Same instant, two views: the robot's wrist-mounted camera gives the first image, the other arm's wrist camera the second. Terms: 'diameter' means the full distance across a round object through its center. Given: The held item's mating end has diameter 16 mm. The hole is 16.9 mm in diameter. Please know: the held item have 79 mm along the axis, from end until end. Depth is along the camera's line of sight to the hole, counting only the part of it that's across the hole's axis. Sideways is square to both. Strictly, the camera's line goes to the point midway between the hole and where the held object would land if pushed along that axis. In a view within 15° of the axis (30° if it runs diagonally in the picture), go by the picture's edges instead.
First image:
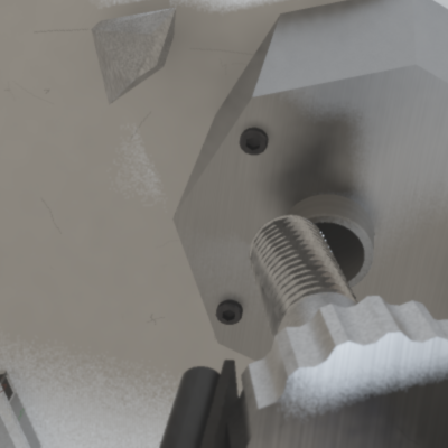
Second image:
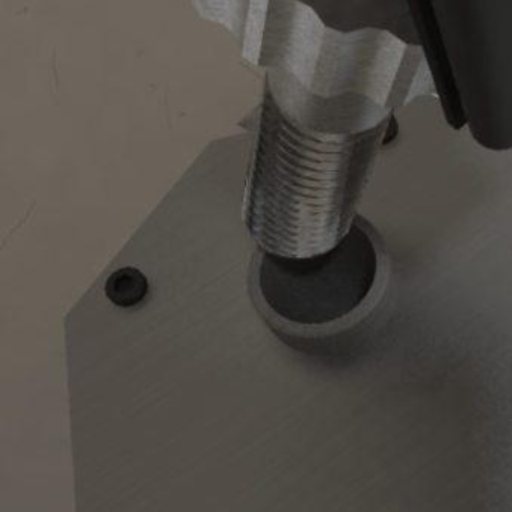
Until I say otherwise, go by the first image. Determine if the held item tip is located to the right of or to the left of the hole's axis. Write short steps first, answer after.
Tip at (286, 249), hole at (325, 255)
Gap along the axis ≈ 2.7 mm
Pushed straight in, it lands at (287, 241)
Its miss has a component of 39.3 px to the left
Scale that way ≈ 4.7 px/mm
Offset = 39.3 / 4.7 = 8.4 mm
Final answer: left
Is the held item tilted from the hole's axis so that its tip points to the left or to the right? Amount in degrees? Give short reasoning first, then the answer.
Tip at (286, 249)
50 mm back along its center line: (334, 365)
If it were straight, that would be at (250, 437)
The difference has a component of 71.9 px to the right
At about 6.36 px/mm, that's 71.9 / 6.36 = 11.3 mm
Its rear end leans asin(11.3 / 50) = 13° that way, so its tip points to the left
Final answer: left, 13 deg
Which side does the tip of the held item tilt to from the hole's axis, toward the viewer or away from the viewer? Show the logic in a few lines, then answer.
Tip at (286, 249)
50 mm back along its center line: (334, 365)
If it were straight, that would be at (250, 437)
The difference has a component of 65.1 px toward the viewer
At about 4.95 px/mm, that's 65.1 / 4.95 = 13.2 mm
Its rear end leans asin(13.2 / 50) = 15° that way, so its tip points away from the viewer
Final answer: away
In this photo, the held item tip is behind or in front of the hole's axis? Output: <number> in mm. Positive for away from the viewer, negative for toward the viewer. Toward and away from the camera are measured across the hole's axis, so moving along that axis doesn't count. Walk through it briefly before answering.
The first image: tip at (286, 249), hole at (325, 255)
The second image: tip at (296, 211), hole at (318, 269)
Let g be the gap along the axis, d the offset away from the first image's camera, and s the offset to the right in the first image
s ≈ -8.4 mm
In the first image it looks -0.6 mm out along the axis: 0.59 g + 0.81 d + 0.03 s = -0.6
In the second image it looks 1.6 mm across the axis (right is positive): -1.0 d + 0.09 s = 1.6
Solving: g = 2.6 mm, d = -2.4 mm
Final answer: -2.4
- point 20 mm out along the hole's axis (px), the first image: (317, 317)
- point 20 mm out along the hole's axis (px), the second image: (282, 208)
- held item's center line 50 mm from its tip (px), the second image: (347, 29)
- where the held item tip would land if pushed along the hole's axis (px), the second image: (301, 219)
